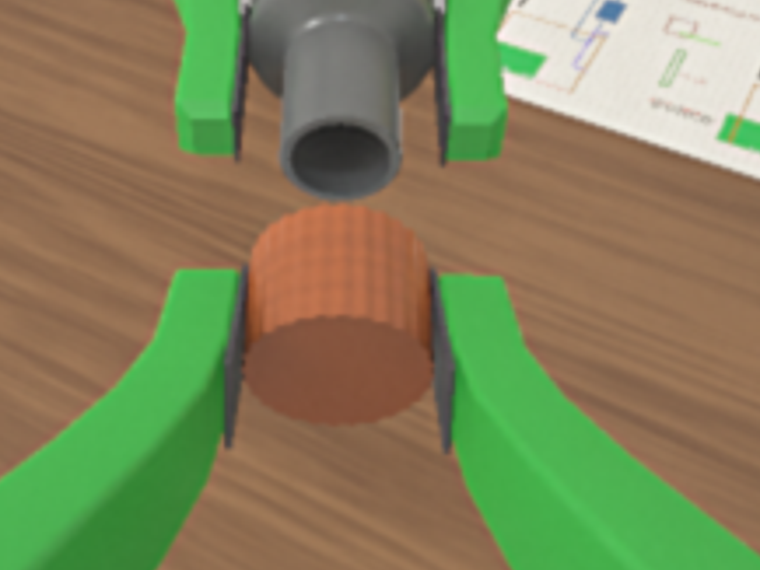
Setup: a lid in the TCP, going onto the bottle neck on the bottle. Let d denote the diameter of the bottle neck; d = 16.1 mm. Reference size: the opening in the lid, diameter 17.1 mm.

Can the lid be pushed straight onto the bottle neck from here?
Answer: Yes. It's lined up and straight, so guide it straight on.
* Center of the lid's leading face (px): [339, 264]
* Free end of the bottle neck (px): [340, 160]
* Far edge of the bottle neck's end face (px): [339, 202]
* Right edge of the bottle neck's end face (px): [402, 161]
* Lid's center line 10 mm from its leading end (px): [338, 332]
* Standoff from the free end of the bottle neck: 17.7 mm
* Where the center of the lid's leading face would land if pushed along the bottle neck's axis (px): [340, 160]
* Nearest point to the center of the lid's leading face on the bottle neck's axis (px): [339, 264]
